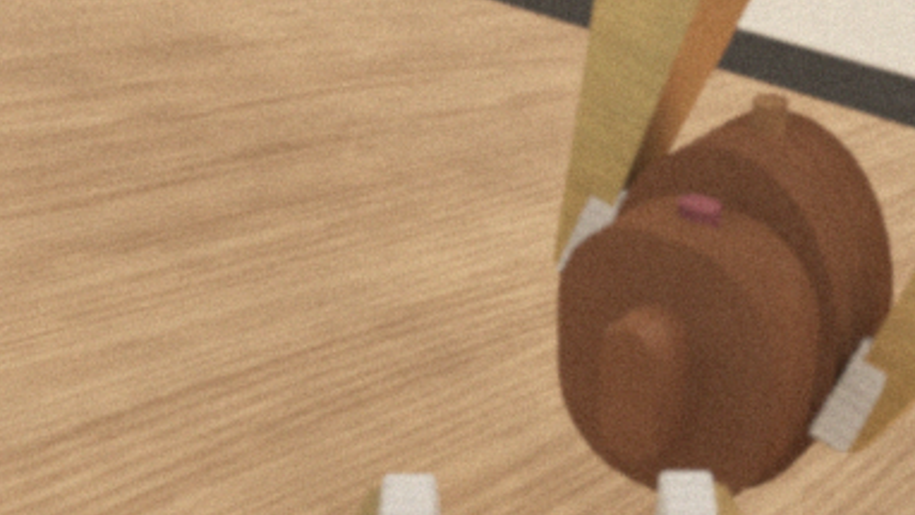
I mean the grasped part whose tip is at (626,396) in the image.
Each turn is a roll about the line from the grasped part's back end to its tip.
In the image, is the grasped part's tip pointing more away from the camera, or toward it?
Toward
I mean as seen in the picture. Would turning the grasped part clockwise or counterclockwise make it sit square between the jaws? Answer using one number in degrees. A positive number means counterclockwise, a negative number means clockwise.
-14
